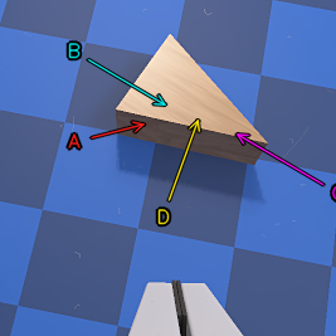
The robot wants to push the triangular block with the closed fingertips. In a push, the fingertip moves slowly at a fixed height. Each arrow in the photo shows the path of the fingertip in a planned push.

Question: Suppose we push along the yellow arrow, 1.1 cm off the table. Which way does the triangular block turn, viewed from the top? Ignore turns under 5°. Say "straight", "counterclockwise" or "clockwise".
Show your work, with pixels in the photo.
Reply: The push goes from (169, 200) to (197, 120).
In the photo, it goes mostly up.
The center of mass is at (181, 108). Projected to the push's height, it's at (180, 112).
The push's line passes right of the center of mass.
Pushing up, right of the center of mass, turns it counterclockwise.
Answer: counterclockwise
